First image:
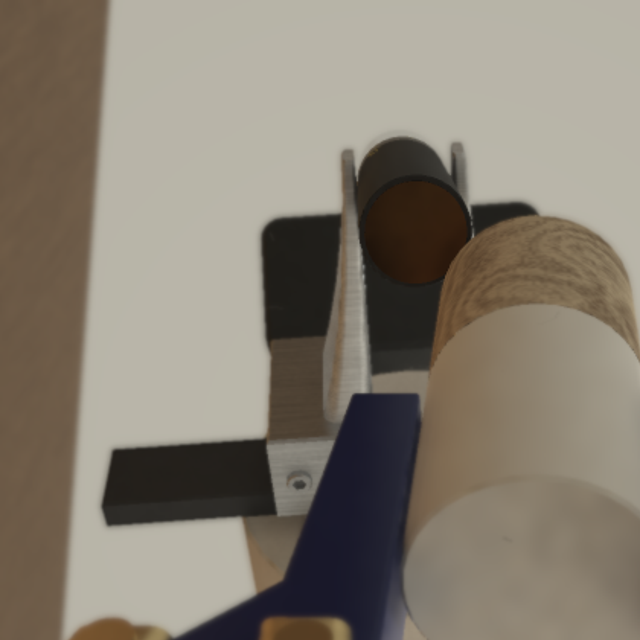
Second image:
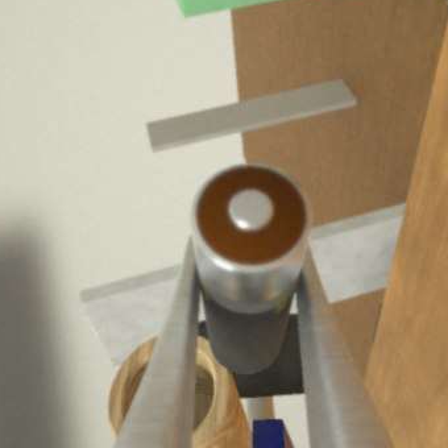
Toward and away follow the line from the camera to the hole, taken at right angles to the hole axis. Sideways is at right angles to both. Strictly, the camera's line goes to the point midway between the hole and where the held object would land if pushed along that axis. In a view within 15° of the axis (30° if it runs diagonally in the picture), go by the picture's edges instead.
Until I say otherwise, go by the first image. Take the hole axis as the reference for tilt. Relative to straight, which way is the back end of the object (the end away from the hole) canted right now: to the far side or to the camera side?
Far side

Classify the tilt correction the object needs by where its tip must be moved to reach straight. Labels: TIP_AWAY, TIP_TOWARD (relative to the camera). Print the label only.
TIP_AWAY

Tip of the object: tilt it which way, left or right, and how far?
7° to the left

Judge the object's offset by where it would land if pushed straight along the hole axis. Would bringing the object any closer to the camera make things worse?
Yes

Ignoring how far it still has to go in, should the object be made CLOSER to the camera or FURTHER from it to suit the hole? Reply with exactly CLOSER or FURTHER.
FURTHER

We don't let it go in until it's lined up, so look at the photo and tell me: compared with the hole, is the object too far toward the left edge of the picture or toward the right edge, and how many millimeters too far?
Toward the left edge, 15.8 mm
